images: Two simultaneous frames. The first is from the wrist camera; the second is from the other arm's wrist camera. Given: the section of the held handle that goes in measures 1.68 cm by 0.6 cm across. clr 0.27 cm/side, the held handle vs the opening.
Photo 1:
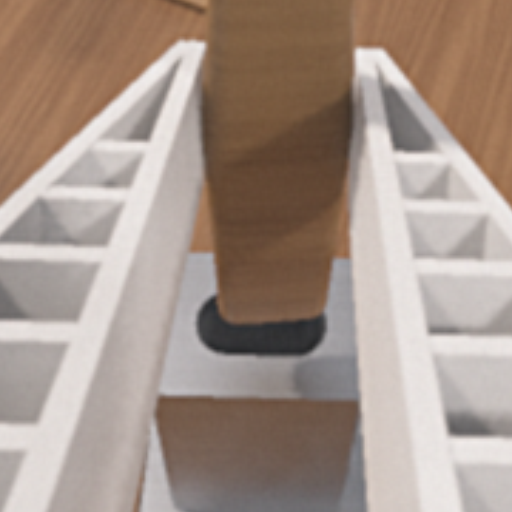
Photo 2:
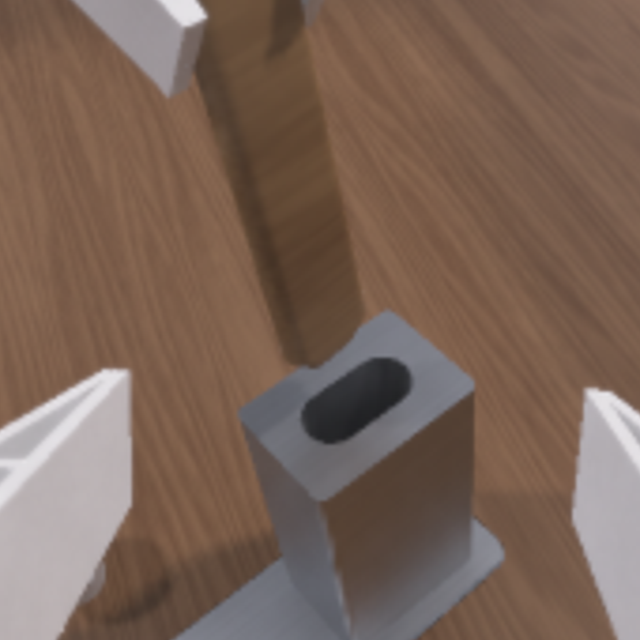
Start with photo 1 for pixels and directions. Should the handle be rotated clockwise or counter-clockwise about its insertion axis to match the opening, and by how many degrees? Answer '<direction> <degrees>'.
clockwise 7

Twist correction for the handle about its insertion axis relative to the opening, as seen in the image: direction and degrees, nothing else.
clockwise 7°

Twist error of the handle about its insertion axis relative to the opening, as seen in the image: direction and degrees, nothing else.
counterclockwise 7°

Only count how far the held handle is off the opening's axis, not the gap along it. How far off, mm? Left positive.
-1.8 mm

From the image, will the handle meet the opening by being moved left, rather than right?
Yes

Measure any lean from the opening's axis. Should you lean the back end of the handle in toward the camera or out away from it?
away

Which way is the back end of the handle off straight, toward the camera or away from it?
Toward the camera, by 6°.

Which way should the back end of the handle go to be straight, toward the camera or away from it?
Away from the camera, by 6°.

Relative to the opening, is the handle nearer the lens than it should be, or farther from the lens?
Nearer

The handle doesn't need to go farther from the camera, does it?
Yes, it does.

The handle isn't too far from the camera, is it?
No, it isn't.

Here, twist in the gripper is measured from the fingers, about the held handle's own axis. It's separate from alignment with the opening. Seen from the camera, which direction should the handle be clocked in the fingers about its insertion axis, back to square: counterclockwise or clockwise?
clockwise

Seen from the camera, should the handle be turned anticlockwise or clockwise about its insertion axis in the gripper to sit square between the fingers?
Clockwise

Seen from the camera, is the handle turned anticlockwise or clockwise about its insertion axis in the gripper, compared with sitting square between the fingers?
Anticlockwise
